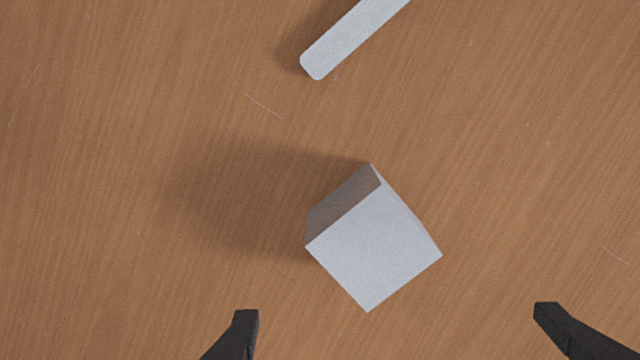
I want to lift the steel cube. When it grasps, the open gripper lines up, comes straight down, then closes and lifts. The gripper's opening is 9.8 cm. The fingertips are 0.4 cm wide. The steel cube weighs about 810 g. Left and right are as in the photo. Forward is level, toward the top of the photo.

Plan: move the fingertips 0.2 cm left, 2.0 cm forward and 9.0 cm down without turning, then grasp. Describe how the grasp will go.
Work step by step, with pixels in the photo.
Open fingertips: (272, 190) and (452, 186)
Their height above the table: 1.2 cm
Way in: clear.
The fingers overlap it by 3.5 cm from their tips.
They meet a corner or a slope.
That's too steep for friction to hold.
Answer: It slips out as the fingers close.
